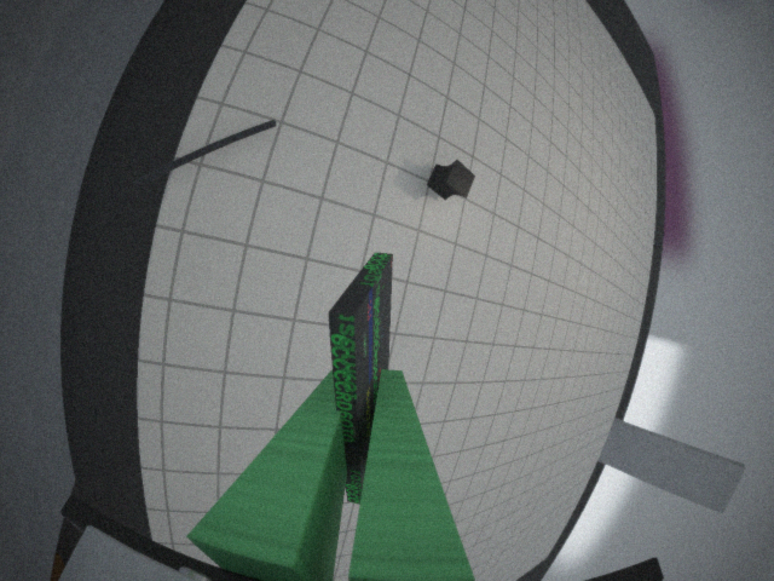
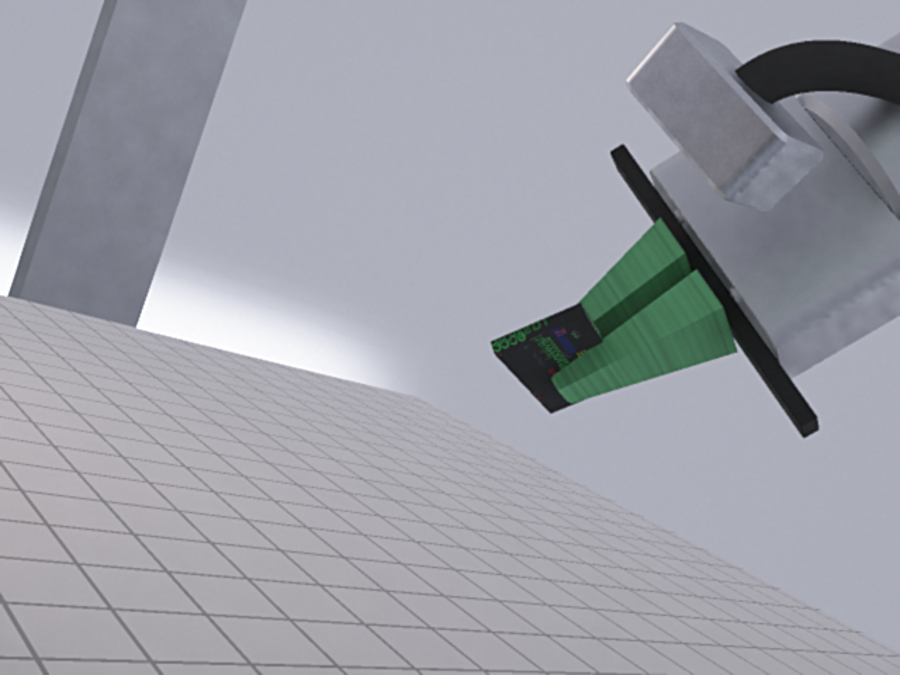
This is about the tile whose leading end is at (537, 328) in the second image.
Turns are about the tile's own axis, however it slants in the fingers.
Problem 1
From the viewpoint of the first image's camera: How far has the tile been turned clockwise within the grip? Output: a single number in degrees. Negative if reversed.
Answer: +9
